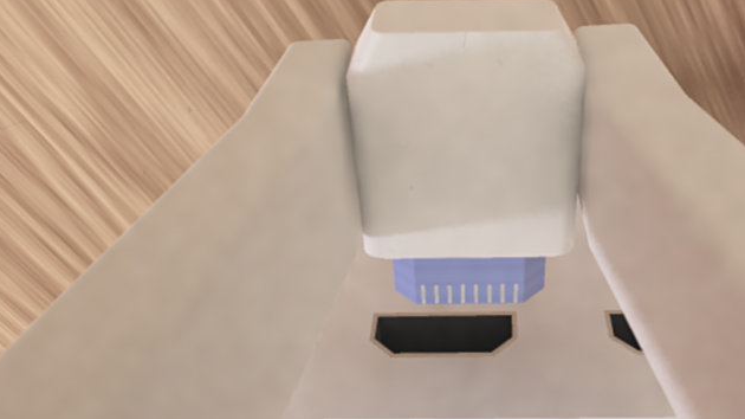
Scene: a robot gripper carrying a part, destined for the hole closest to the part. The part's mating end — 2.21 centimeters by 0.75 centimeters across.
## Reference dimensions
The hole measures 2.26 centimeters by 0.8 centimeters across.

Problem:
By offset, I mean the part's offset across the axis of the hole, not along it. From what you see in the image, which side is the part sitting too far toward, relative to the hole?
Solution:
The right
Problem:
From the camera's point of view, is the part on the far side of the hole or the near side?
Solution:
The near side
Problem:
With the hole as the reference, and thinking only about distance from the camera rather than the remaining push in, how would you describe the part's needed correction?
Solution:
Further from the camera
